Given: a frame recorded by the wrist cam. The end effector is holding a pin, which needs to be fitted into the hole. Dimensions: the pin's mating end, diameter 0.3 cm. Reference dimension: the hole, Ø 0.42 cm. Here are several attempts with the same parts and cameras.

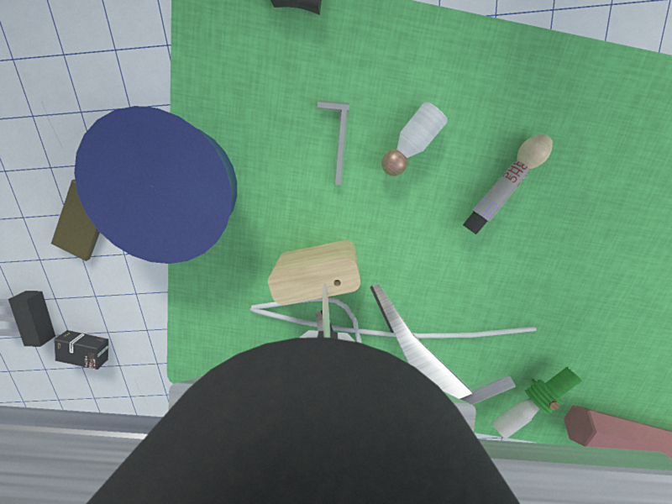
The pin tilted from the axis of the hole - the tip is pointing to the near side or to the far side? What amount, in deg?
far side, 1°

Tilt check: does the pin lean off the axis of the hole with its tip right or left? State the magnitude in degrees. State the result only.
left, 4°
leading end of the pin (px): (324, 283)
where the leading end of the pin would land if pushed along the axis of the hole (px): (324, 281)

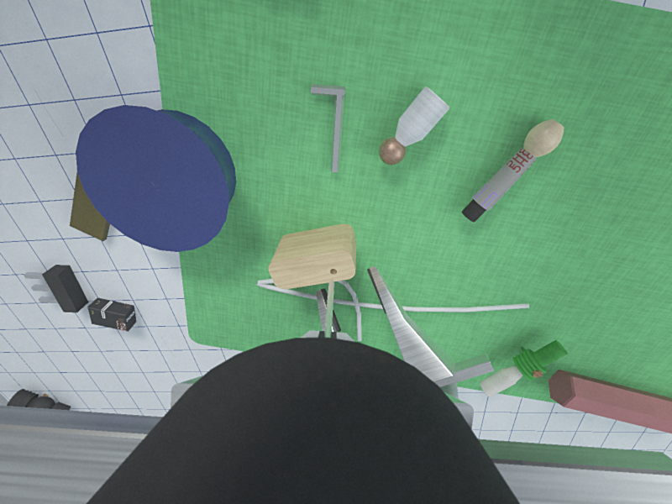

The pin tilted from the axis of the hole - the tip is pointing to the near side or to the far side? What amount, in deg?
far side, 10°

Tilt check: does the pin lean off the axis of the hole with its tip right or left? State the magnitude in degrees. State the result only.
left, 2°
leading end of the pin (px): (331, 279)
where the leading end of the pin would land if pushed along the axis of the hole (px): (333, 266)
